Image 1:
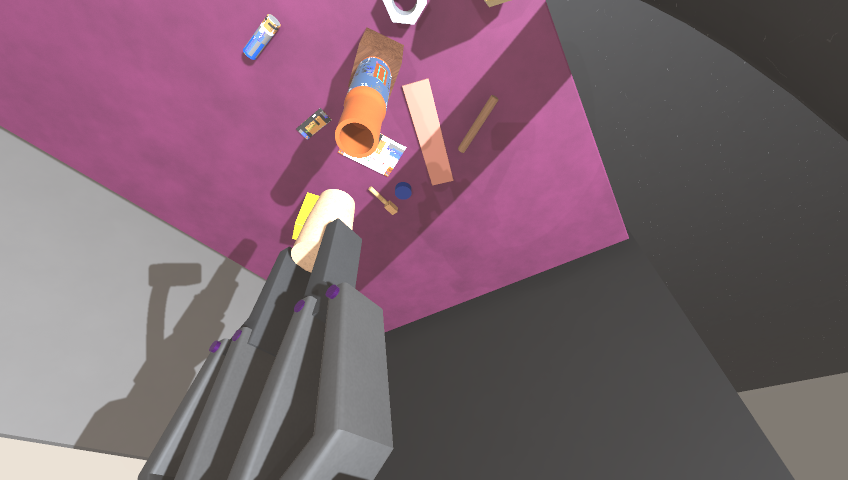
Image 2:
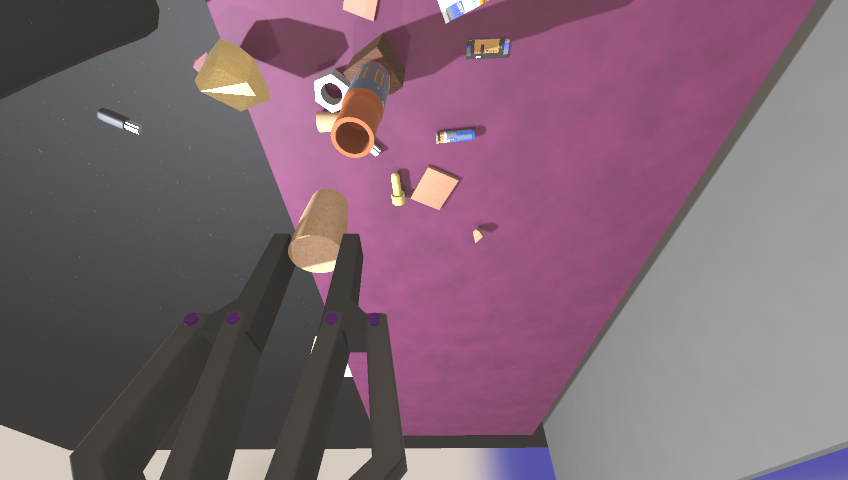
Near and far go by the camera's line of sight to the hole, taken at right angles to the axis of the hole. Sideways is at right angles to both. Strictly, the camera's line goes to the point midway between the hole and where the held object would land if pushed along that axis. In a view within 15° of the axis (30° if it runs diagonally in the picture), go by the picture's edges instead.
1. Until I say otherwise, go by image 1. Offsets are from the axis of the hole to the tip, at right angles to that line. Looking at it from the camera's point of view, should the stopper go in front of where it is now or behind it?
behind

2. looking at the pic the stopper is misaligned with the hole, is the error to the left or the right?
to the left

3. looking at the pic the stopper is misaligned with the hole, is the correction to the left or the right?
to the right

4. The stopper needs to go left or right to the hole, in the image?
Right
